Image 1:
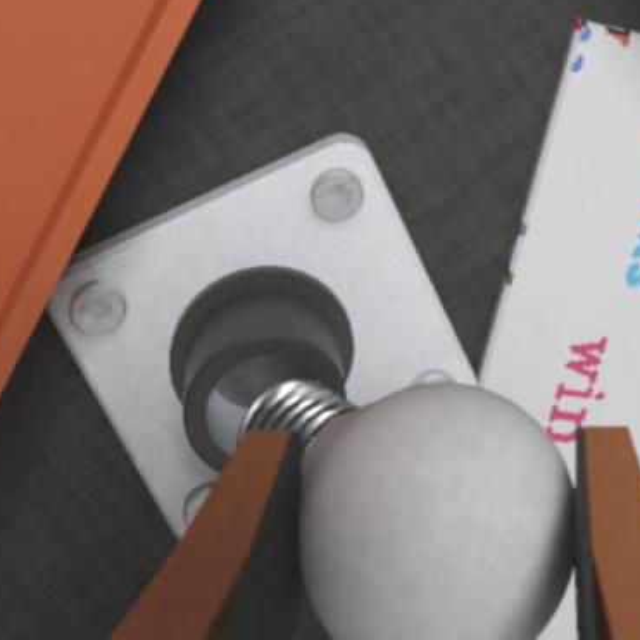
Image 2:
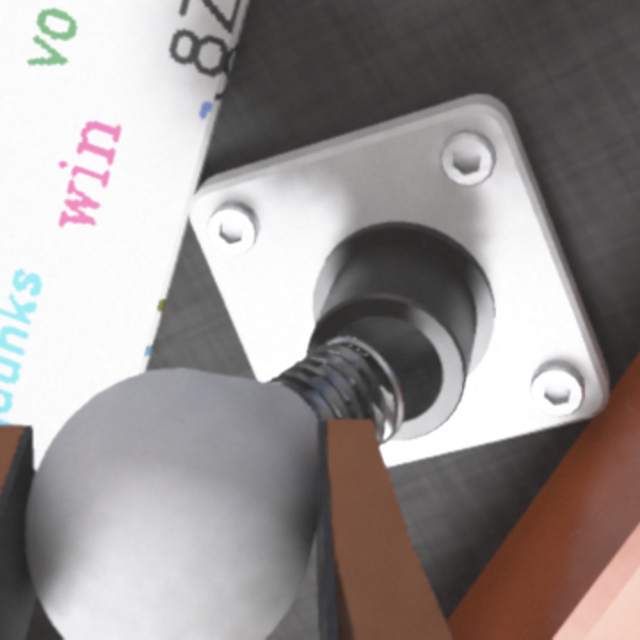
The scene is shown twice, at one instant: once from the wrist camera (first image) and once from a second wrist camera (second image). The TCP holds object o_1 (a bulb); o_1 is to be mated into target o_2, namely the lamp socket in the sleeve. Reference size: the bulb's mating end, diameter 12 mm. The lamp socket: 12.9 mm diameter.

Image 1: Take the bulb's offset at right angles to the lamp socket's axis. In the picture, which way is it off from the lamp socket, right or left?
right

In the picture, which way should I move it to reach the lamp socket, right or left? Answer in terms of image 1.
left

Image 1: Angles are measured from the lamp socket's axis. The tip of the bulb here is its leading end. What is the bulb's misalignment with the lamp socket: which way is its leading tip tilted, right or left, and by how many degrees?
Left, 30 degrees

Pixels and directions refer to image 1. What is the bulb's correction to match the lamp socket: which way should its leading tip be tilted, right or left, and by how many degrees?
Right, 30 degrees

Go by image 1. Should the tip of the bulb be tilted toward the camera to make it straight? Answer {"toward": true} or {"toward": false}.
{"toward": true}

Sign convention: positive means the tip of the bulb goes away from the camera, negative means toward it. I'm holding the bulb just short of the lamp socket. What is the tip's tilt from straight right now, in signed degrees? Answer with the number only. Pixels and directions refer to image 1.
2

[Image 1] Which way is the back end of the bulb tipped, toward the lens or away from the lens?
Toward the lens
